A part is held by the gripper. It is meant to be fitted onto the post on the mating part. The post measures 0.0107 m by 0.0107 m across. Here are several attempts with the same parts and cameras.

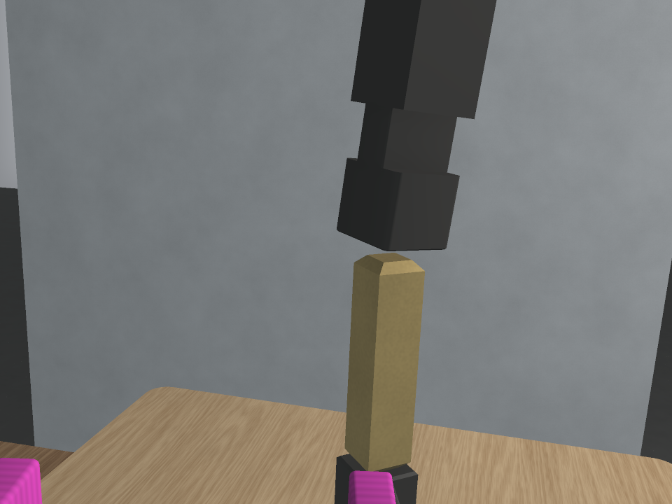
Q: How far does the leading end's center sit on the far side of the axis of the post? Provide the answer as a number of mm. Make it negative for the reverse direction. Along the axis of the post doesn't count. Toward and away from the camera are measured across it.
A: -3.2

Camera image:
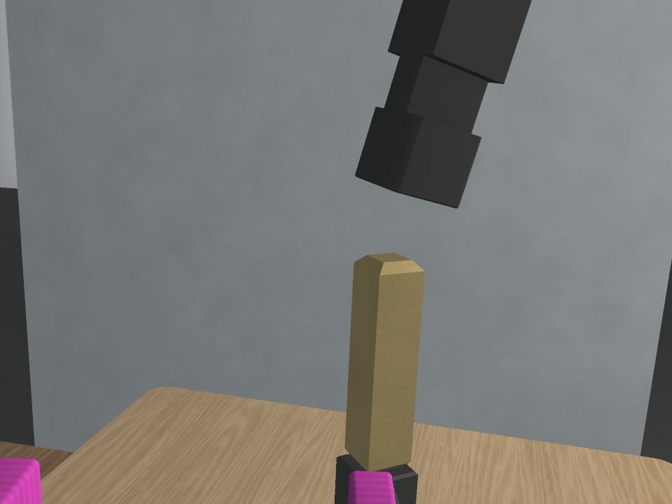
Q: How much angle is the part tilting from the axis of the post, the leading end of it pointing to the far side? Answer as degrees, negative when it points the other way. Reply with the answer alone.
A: -5
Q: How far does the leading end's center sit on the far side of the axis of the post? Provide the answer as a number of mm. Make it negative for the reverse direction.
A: 1.6

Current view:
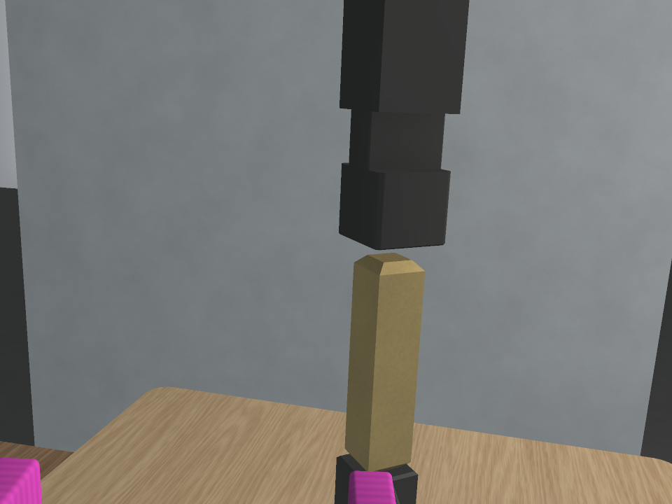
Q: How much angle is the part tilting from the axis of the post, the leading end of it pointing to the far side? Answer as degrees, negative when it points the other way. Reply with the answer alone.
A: 0
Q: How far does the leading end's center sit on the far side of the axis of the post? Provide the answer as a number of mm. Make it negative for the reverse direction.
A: 0.0

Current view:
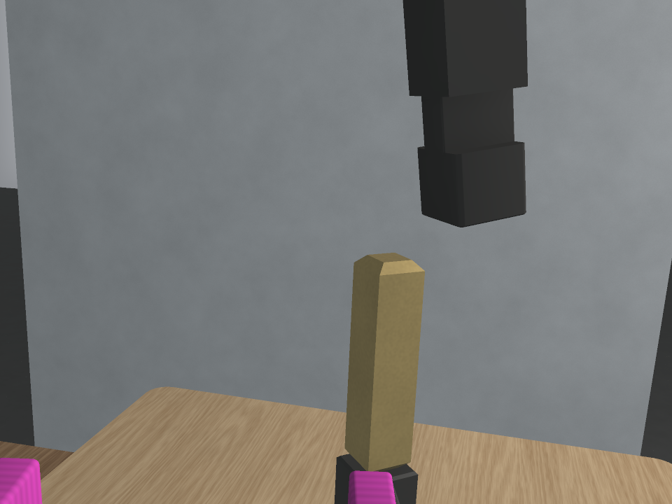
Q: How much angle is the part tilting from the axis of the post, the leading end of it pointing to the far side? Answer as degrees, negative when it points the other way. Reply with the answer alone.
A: 4
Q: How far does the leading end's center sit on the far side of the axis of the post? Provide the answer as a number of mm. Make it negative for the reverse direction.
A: 9.6

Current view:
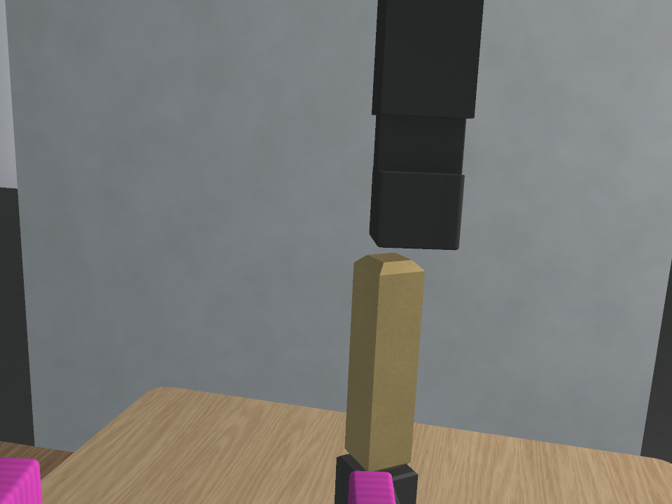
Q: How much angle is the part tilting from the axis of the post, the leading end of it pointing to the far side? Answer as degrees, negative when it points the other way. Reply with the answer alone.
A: -3
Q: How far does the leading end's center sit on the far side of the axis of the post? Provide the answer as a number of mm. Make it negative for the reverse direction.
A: 2.9
